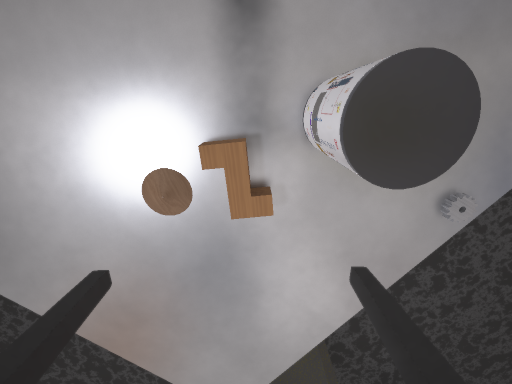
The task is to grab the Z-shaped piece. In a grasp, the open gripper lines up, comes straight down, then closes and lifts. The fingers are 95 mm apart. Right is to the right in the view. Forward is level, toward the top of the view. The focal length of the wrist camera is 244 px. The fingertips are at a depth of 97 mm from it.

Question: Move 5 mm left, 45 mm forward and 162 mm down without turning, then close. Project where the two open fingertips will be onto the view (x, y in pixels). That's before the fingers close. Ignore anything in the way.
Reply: (188, 127) and (287, 126)

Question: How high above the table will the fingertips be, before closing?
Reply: 3 mm

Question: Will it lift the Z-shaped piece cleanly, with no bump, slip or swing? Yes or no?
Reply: No

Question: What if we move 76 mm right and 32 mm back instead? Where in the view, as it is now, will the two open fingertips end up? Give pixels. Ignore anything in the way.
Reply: (298, 334) and (509, 331)

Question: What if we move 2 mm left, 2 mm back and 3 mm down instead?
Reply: (110, 277) and (341, 274)

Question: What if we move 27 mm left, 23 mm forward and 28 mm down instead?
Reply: (75, 198) and (276, 196)

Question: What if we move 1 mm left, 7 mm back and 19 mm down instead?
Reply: (132, 262) and (330, 260)

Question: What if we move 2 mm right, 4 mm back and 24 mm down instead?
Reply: (143, 251) and (335, 248)

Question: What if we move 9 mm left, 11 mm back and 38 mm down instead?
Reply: (134, 248) and (305, 246)

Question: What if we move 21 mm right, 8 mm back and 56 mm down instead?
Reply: (196, 228) and (347, 227)

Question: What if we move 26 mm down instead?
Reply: (139, 242) and (330, 240)
